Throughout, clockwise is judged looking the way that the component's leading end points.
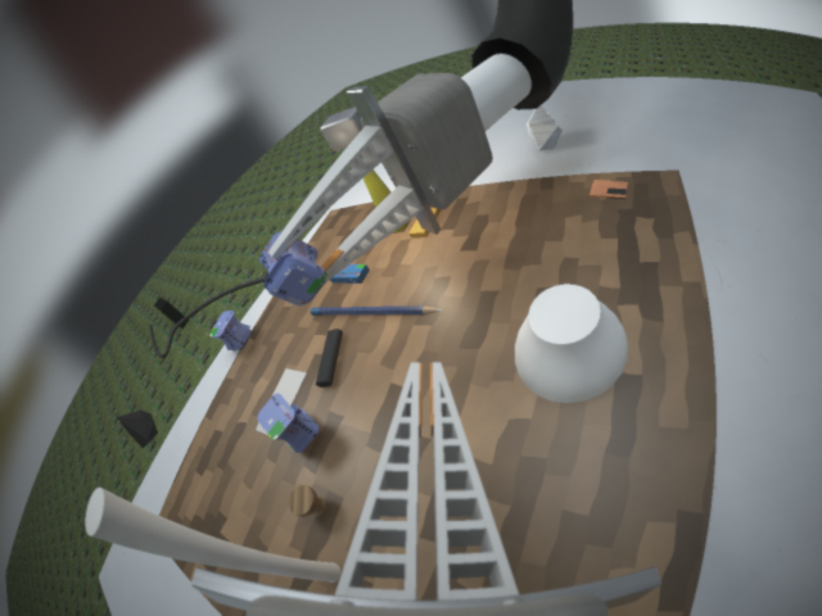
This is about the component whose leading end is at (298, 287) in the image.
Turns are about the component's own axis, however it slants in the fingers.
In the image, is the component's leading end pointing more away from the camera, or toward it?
toward

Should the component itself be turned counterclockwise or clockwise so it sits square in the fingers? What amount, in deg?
19 degrees counterclockwise
